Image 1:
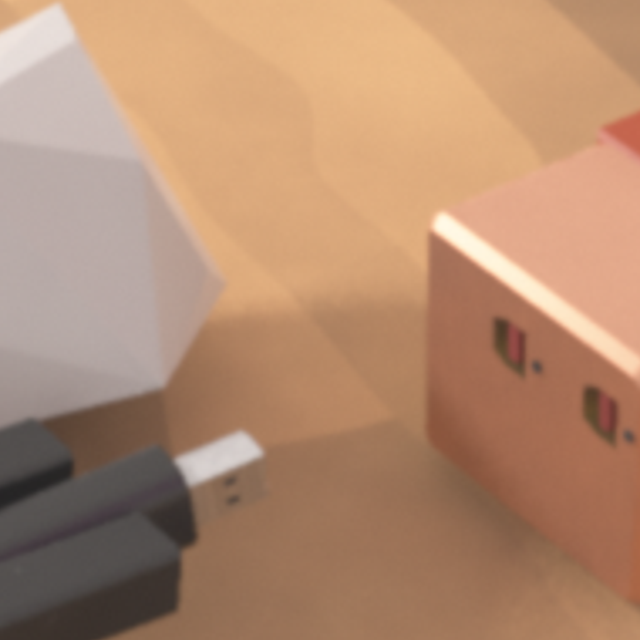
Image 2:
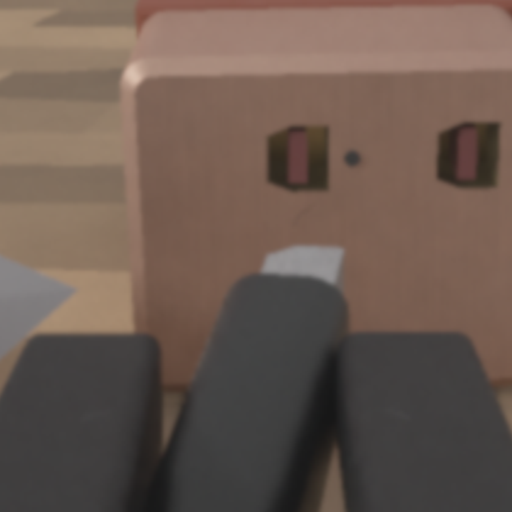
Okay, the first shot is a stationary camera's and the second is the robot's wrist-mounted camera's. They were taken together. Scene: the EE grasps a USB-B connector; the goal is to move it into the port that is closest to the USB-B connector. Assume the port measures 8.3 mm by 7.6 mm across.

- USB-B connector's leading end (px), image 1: (256, 460)
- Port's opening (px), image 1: (509, 344)
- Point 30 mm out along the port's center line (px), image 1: (342, 420)
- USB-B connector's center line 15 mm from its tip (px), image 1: (158, 502)
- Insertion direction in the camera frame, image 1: [0.74, -0.33, 0.59]
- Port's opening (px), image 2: (297, 159)
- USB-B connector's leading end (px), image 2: (305, 282)
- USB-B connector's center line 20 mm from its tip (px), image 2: (273, 388)
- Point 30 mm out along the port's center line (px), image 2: (302, 234)
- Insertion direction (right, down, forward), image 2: [0.00, -0.39, 0.92]
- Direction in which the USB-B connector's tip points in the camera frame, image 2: [0.16, -0.50, 0.85]
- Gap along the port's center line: 44.9 mm
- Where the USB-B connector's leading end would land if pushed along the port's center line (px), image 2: (297, 159)
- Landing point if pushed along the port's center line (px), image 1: (509, 345)

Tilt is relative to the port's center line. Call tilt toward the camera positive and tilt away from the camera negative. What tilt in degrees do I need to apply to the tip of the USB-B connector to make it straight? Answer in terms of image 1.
-12°

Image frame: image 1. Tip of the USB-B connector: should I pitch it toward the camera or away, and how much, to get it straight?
Away, 12°

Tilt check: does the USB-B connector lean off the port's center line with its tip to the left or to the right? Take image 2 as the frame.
Right

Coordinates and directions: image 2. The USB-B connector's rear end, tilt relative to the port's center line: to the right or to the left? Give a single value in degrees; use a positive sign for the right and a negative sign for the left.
-10
